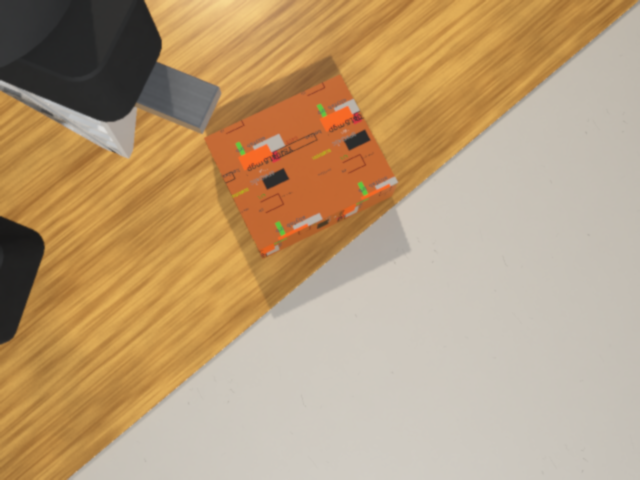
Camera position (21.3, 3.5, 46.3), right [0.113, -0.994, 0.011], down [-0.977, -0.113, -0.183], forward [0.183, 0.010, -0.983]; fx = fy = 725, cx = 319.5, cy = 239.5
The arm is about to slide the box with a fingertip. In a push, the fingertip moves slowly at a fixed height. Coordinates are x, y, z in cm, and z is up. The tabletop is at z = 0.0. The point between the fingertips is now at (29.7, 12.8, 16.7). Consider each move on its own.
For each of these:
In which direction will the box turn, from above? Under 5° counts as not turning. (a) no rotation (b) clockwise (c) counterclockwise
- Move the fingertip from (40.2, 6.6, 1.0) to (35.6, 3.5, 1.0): b
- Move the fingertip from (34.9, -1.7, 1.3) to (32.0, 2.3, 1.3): b
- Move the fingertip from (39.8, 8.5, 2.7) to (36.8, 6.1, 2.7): b
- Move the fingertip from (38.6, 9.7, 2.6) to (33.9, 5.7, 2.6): a
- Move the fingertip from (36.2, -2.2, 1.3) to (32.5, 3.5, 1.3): b
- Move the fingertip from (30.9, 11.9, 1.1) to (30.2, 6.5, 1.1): c
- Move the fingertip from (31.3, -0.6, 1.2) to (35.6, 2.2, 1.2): c
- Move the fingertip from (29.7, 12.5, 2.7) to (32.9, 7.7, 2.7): a
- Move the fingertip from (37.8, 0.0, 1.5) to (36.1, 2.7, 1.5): a
